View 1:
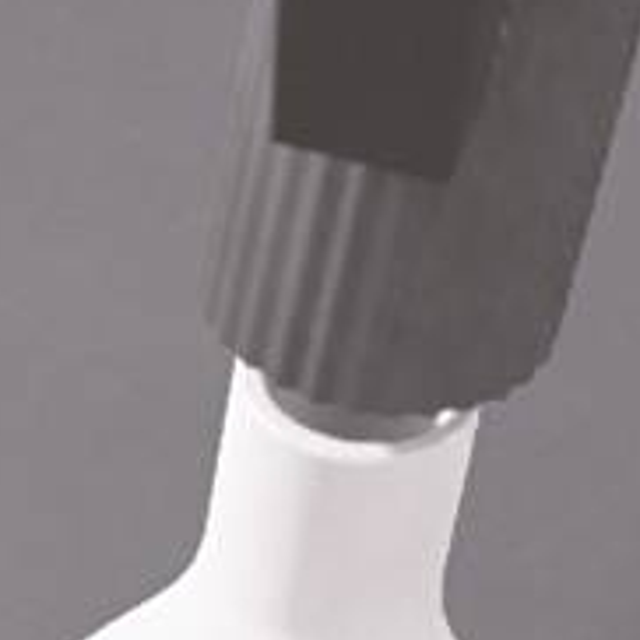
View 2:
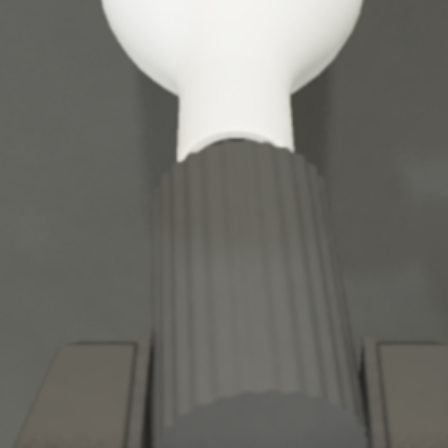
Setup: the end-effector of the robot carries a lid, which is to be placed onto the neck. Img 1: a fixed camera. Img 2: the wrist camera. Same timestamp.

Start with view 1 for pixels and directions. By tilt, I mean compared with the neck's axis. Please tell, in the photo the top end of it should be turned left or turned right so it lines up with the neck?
left
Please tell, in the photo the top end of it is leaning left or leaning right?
right
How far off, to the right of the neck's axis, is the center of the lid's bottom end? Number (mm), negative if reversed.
0
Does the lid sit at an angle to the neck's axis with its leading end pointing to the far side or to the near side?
near side
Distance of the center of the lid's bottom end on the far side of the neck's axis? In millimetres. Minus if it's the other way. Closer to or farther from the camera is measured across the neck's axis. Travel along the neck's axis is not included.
0
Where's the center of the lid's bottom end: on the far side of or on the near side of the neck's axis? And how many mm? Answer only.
0 mm
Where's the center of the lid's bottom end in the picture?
[376, 301]
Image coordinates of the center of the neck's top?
[359, 377]
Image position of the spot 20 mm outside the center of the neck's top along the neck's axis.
[423, 60]
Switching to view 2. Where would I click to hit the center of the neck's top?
[236, 174]
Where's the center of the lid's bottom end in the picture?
[240, 205]
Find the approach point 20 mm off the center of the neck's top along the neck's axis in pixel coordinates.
[238, 322]
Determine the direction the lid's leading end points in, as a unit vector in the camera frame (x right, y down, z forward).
[-0.07, -0.66, 0.75]
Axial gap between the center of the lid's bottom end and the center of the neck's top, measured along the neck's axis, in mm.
5 mm
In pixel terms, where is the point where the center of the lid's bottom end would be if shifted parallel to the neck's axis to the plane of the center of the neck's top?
[239, 174]
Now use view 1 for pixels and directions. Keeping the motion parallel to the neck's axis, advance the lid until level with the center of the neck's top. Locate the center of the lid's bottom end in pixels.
[361, 372]
